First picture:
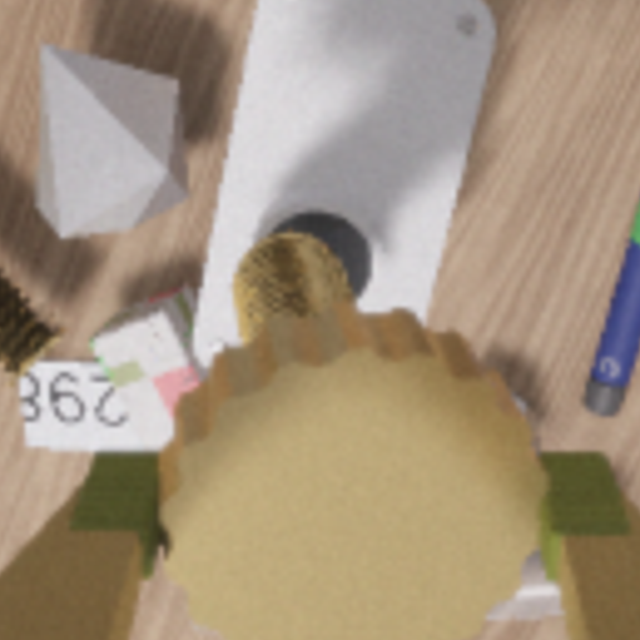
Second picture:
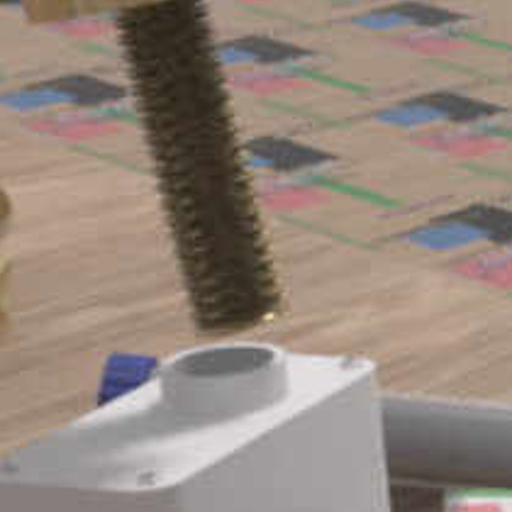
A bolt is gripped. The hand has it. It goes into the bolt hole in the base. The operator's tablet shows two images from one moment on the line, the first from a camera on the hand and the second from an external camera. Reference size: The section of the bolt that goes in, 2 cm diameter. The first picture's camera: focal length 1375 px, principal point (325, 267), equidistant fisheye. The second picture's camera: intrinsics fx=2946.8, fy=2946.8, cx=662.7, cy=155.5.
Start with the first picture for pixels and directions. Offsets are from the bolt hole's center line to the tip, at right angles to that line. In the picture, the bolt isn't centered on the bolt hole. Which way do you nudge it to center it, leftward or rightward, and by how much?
Rightward, 5 mm
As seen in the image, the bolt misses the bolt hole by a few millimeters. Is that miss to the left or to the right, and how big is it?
To the left, 5 mm
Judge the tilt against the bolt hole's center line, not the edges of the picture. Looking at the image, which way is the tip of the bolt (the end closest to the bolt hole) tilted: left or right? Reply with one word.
left
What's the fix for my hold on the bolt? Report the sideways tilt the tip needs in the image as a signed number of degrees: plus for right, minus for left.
9°
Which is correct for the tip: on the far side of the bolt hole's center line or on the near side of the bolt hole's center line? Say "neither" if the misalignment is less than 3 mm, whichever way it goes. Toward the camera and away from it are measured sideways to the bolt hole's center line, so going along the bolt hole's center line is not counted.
neither
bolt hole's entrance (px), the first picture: (316, 265)
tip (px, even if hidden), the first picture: (287, 283)
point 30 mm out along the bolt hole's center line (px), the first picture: (310, 334)
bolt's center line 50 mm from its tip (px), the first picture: (325, 417)
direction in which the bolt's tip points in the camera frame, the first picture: [-0.13, -0.36, 0.92]
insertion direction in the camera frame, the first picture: [0.02, -0.37, 0.93]
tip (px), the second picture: (242, 322)
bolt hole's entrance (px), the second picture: (221, 360)
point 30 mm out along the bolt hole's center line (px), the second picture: (204, 208)
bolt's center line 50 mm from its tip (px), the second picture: (175, 70)
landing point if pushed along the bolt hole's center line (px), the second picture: (246, 359)
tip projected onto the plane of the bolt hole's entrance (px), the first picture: (289, 267)
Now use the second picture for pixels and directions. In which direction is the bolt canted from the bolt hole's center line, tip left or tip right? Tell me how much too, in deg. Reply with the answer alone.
right, 8°
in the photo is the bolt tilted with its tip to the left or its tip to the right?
right
